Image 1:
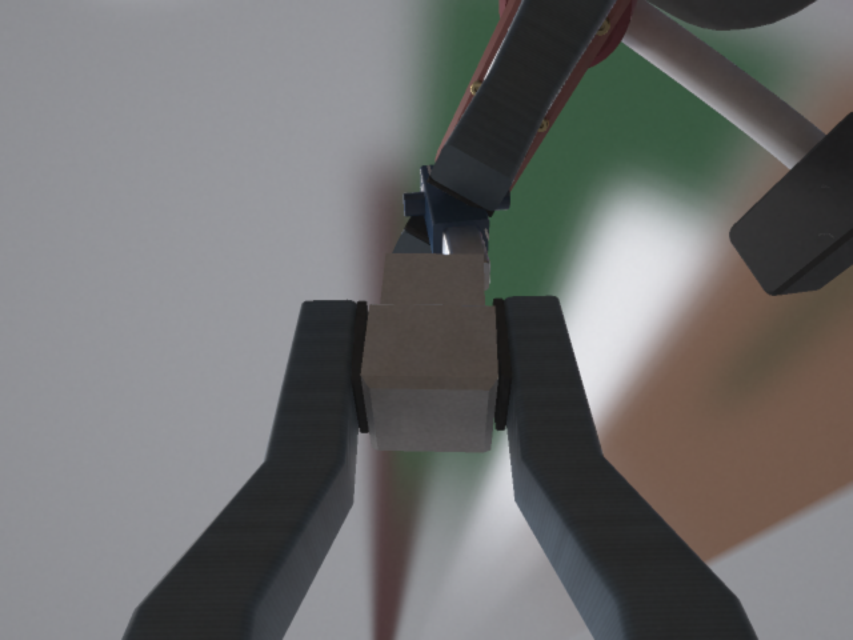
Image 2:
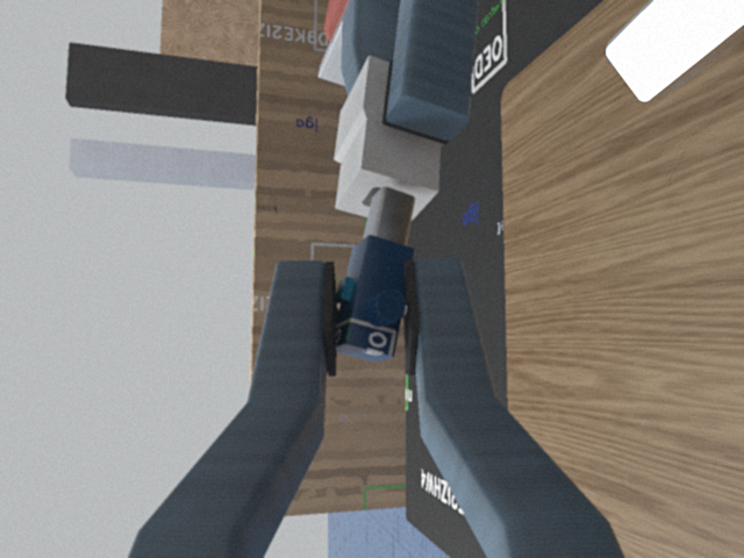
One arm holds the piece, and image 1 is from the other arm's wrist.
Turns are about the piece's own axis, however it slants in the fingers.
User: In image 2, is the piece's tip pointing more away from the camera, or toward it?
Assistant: away

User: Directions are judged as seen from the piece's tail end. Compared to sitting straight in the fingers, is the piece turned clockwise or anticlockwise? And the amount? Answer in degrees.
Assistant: clockwise, 20°
